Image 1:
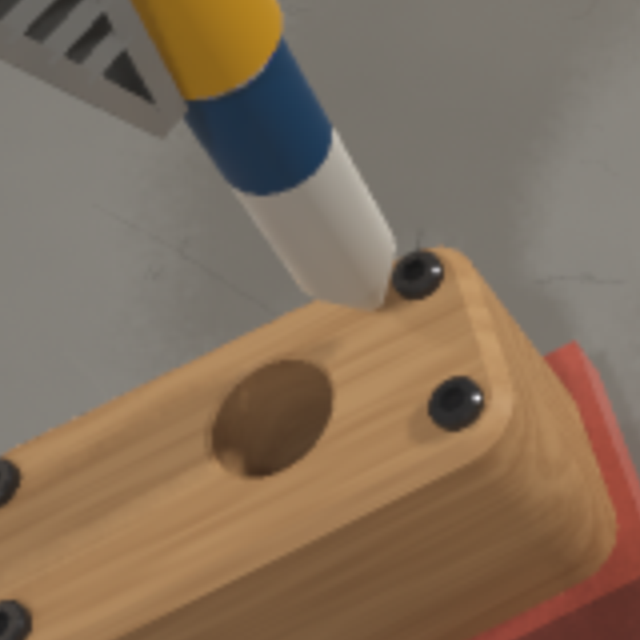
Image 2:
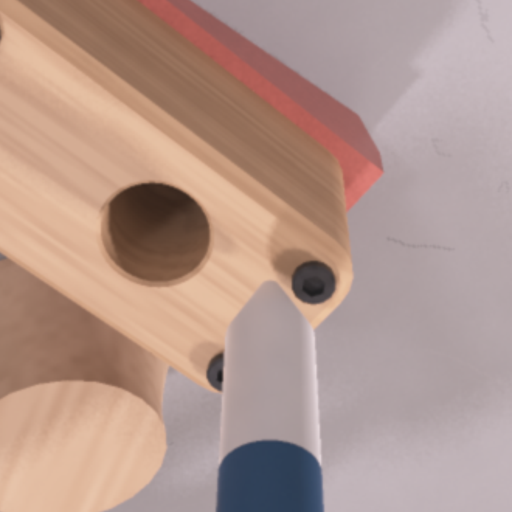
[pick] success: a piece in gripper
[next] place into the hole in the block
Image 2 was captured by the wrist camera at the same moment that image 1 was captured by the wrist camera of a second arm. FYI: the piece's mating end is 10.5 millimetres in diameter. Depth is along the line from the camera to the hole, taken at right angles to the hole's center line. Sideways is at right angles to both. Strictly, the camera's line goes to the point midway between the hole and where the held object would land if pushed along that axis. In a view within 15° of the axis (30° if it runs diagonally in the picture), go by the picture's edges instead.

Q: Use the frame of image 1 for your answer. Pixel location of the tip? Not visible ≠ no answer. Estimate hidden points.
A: [371, 300]

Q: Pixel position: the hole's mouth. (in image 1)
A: [269, 415]

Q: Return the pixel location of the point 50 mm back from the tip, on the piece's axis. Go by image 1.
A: [191, 11]

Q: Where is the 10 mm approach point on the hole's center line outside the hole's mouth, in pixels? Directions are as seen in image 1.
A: [220, 369]

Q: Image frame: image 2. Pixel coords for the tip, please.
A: [269, 288]

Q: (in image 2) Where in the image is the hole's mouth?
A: [154, 235]

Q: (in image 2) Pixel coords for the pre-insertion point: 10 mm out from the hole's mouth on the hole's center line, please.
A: [144, 272]

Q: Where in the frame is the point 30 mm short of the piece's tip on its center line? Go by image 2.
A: [269, 475]

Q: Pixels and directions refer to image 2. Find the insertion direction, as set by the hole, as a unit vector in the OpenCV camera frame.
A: [0.02, -0.47, 0.88]

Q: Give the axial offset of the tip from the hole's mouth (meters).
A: 0.0037 m

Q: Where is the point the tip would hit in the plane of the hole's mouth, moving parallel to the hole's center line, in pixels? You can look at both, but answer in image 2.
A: [270, 274]

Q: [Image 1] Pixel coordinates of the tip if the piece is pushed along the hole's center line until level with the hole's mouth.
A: [386, 317]

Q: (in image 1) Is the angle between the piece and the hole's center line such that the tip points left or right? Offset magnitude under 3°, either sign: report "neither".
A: Left

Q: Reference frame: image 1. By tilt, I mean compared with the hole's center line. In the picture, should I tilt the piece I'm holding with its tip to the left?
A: No

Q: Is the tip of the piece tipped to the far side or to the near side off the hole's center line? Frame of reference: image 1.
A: Far side

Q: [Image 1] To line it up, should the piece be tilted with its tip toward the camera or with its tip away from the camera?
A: Tilt it 10° with its tip toward the camera.

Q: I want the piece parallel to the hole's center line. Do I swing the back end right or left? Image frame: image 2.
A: Left

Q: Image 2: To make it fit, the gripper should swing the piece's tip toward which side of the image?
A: Right
